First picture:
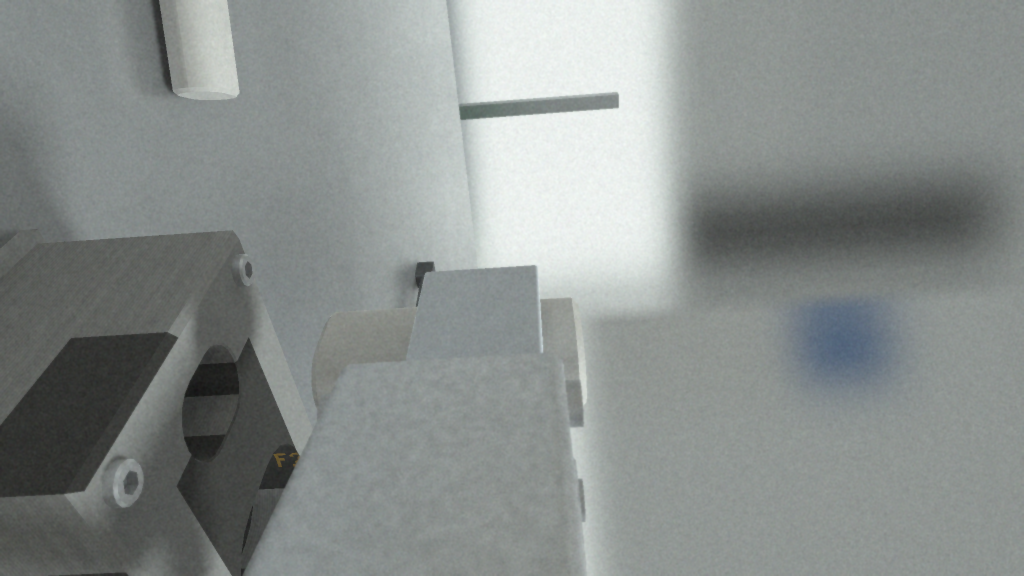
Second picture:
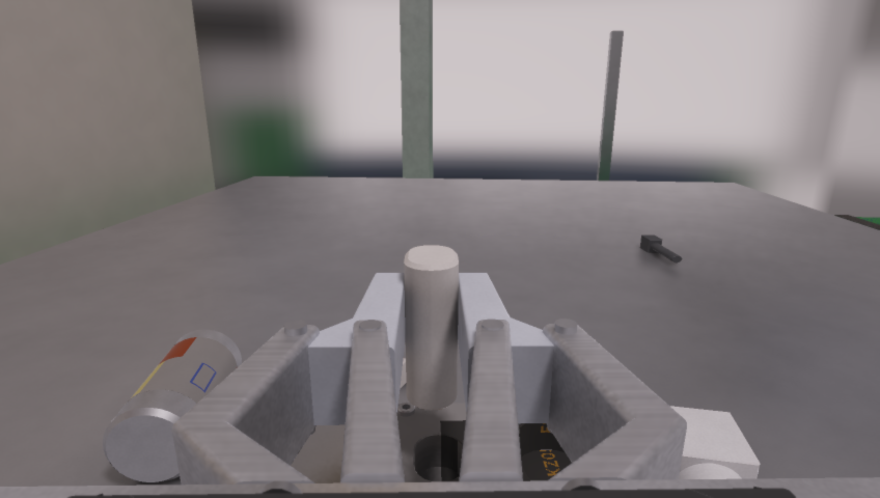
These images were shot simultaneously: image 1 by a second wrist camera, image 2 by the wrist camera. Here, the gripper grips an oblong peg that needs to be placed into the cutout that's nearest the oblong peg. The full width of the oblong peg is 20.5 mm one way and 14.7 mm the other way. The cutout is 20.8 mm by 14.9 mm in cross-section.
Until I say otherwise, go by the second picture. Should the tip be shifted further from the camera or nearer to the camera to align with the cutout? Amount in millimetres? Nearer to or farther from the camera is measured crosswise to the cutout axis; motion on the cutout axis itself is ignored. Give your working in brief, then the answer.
The second picture: tip at (431, 392), cutout at (439, 456)
The first picture: tip at (328, 366), cutout at (214, 400)
Let g be the gap along the axis, d the offset away from the second picture's camera, and s the offset to the right in the second picture
s ≈ -2.3 mm
In the second picture it looks 17.5 mm out along the axis: 0.78 g + 0.63 d + 0.01 s = 17.5
In the first picture it looks -4.7 mm across the axis (down is positive): -0.69 d + 0.72 s = -4.7
Solving: g = 18.9 mm, d = 4.4 mm
Final answer: Nearer, 4.4 mm
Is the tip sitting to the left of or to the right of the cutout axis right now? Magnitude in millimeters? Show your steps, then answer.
Tip at (431, 392), cutout at (439, 456)
Gap along the axis ≈ 19.0 mm
Pushed straight in, it lands at (431, 446)
Its miss has a component of 7.5 px to the left
Scale that way ≈ 3.29 px/mm
Offset = 7.5 / 3.29 = 2.3 mm
Final answer: Left, 2.3 mm
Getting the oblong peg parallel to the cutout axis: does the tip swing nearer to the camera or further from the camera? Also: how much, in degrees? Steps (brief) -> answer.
If it were straight, the oblong peg would be seen about 58° from end-on
It's seen about 58° from end-on
Its tail end leans 58 - 58 = 0°
Final answer: 0°
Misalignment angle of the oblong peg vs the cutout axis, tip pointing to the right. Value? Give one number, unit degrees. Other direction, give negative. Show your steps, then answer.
Tip at (431, 392)
30 mm back along its center line: (431, 298)
If it were straight, that would be at (431, 298)
The difference has a component of 0.0 px to the right
At about 3.57 px/mm, that's 0.0 / 3.57 = 0.0 mm
Its tail end leans asin(0.0 / 30) = 0° that way
Final answer: 0
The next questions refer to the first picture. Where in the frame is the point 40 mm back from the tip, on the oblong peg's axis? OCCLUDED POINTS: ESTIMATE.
(564, 352)
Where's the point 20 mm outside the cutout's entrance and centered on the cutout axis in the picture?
(331, 394)
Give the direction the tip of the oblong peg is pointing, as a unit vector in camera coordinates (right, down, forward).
[-1.00, 0.06, 0.04]
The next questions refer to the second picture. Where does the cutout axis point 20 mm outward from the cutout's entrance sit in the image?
(439, 397)
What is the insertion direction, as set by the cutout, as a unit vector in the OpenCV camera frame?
[0.00, 0.96, 0.29]
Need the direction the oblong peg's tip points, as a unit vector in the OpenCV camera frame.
[0.00, 0.96, 0.29]
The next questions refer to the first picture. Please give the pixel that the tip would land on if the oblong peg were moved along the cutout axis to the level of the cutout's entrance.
(219, 372)
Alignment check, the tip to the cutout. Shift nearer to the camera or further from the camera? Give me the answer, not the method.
Nearer
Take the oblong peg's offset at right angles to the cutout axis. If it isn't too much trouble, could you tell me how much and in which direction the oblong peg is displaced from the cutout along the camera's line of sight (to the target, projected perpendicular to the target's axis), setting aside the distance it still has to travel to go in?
1.7 mm away from the camera
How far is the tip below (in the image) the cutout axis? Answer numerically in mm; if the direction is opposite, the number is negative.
-4.6
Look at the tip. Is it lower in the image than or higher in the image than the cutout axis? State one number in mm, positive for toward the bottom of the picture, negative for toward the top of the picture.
-4.6
